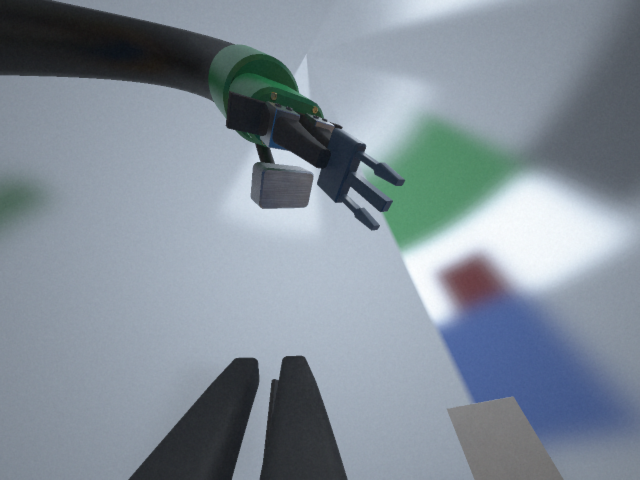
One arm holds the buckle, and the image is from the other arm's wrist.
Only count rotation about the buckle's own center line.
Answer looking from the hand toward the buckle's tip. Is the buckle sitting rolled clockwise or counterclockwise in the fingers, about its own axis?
Clockwise

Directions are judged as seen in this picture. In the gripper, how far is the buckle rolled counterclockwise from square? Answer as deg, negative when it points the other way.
+4
